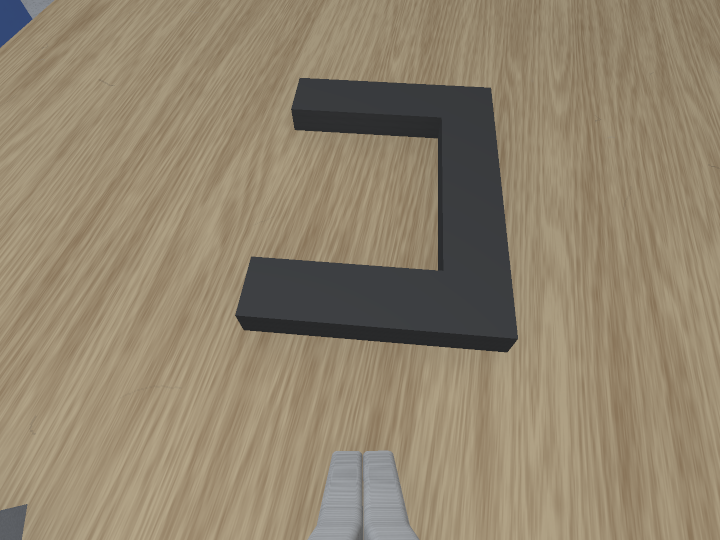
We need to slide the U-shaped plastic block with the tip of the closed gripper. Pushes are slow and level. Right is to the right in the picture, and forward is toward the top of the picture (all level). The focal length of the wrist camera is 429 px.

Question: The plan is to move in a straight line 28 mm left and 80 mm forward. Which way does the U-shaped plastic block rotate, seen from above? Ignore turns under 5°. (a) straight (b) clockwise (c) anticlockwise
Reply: b

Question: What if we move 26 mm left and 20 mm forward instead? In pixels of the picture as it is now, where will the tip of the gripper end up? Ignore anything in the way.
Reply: (286, 404)
